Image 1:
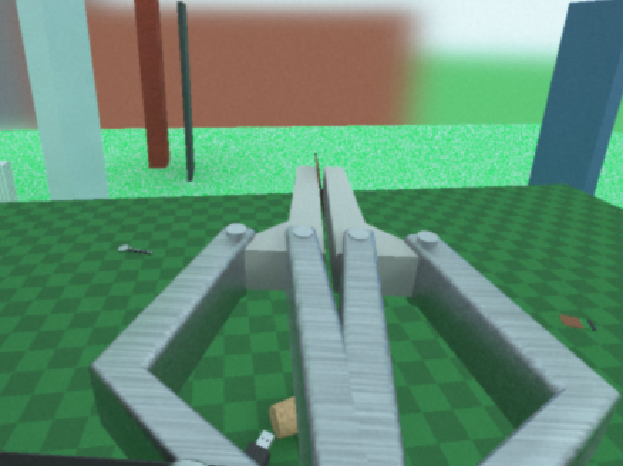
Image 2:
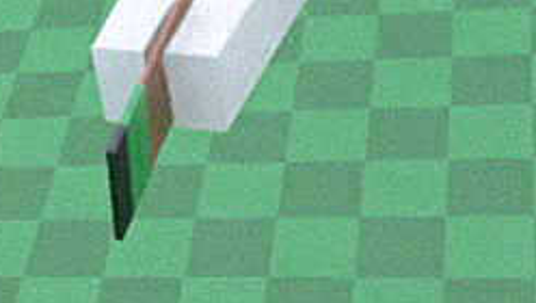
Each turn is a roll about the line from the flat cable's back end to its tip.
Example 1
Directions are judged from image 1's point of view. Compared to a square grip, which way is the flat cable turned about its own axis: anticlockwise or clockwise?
anticlockwise

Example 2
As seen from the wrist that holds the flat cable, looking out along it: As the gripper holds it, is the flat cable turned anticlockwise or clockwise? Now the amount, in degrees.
10 degrees anticlockwise

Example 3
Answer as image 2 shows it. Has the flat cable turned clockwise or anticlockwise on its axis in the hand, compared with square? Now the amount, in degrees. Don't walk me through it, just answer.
10 degrees clockwise

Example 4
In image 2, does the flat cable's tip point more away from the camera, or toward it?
toward

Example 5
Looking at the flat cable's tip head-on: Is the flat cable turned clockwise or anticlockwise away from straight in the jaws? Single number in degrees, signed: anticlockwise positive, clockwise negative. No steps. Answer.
-10
